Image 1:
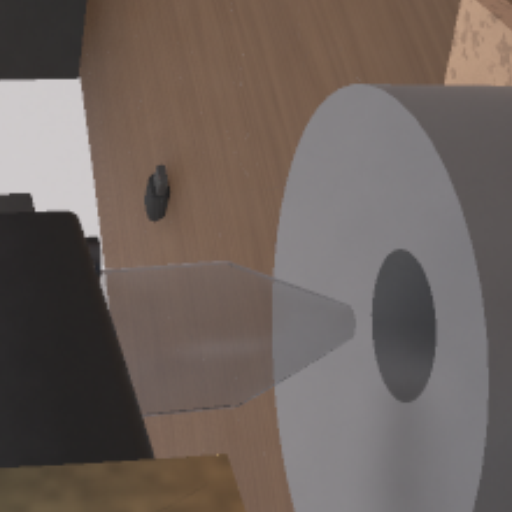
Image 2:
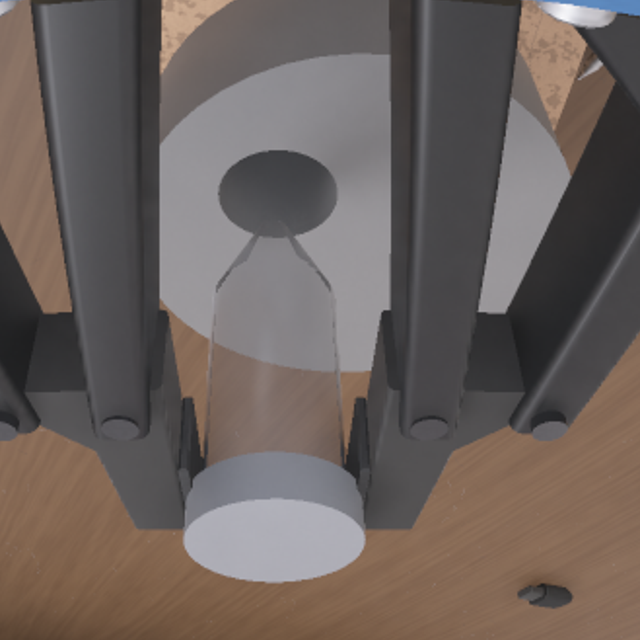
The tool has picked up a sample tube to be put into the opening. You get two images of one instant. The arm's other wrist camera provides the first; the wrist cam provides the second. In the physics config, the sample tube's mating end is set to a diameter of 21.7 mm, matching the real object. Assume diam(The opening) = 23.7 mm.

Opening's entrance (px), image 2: [278, 195]
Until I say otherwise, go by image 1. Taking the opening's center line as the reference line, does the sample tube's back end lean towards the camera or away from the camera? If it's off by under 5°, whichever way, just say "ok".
ok
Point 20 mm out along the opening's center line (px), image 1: [283, 334]
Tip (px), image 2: [273, 230]
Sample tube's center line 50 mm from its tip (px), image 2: [274, 446]
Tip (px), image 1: [348, 322]
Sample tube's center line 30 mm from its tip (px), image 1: [160, 340]
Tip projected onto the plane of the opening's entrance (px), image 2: [273, 198]
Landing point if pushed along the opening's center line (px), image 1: [401, 318]
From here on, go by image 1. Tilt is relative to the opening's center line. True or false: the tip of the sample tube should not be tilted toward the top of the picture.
True
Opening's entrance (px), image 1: [401, 326]
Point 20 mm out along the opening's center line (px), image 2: [278, 268]
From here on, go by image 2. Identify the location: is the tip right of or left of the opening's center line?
Left
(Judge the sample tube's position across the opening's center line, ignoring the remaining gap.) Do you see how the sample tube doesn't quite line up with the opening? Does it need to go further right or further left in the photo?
It needs to go further right.
